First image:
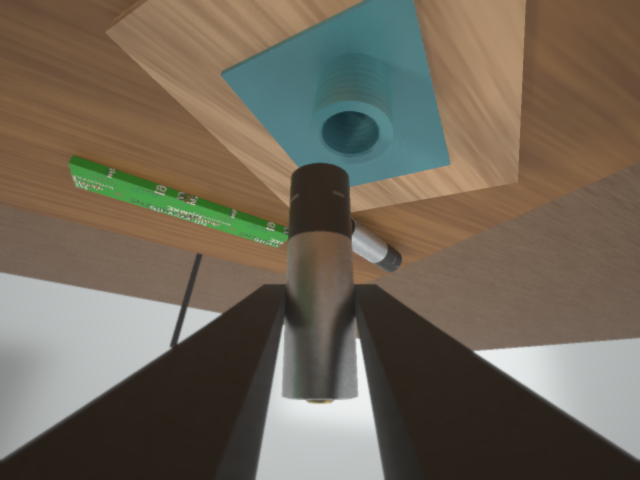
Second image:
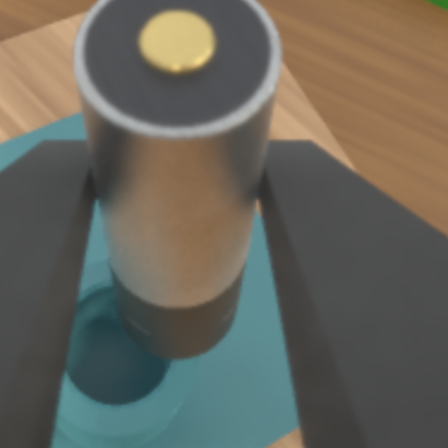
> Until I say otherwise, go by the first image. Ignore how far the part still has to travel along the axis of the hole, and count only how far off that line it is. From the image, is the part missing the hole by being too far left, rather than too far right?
Yes
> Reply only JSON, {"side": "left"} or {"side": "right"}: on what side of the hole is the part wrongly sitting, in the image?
{"side": "left"}
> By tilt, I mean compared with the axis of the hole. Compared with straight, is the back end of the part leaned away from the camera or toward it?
Away from the camera
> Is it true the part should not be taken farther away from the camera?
Yes
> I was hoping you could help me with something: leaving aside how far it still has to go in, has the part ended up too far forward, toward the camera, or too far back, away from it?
back
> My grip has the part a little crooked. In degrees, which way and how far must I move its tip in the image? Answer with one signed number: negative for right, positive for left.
-6°
